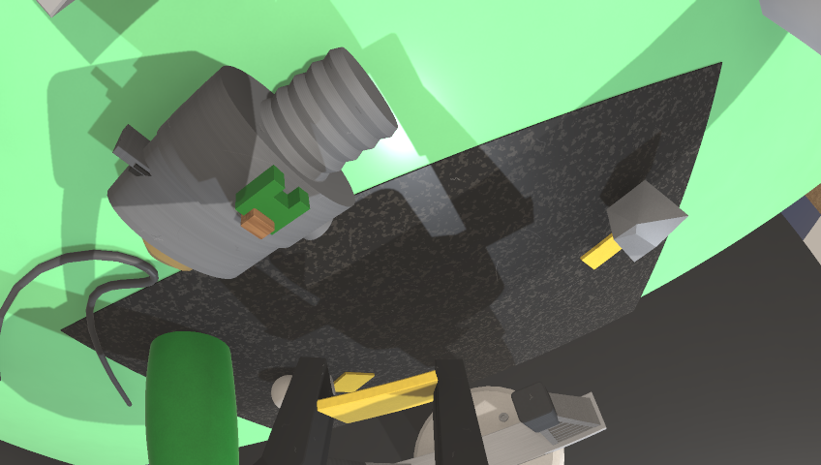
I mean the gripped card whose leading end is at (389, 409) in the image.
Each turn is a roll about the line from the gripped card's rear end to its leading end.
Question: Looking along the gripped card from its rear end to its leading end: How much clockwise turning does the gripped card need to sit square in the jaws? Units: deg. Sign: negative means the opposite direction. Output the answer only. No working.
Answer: +16
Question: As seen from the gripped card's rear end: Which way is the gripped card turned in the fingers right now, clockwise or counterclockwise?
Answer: Counterclockwise
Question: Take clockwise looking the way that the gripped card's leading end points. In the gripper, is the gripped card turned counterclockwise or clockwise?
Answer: Counterclockwise
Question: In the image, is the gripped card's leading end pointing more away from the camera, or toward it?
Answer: Away
